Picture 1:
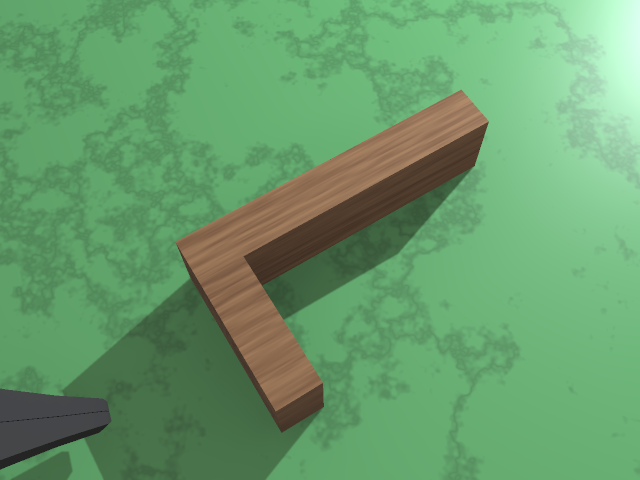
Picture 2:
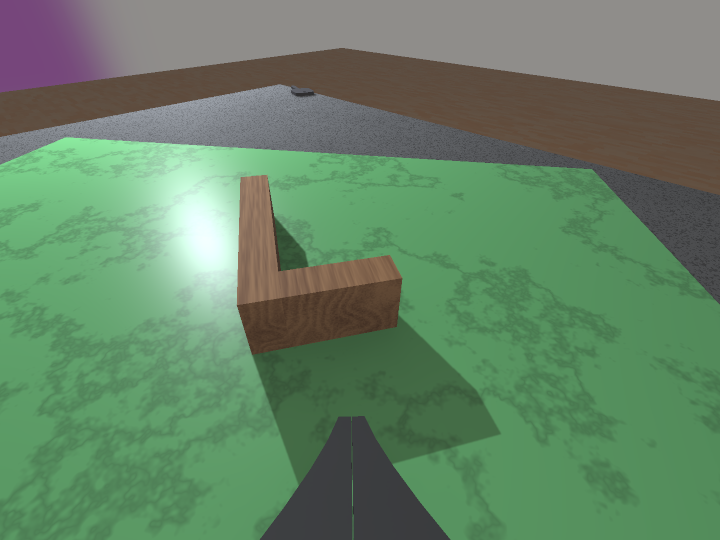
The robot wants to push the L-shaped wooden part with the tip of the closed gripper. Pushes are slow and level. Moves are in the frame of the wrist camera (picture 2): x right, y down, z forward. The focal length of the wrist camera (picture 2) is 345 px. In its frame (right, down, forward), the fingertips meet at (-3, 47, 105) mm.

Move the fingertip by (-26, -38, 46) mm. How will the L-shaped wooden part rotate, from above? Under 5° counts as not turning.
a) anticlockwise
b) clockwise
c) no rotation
c
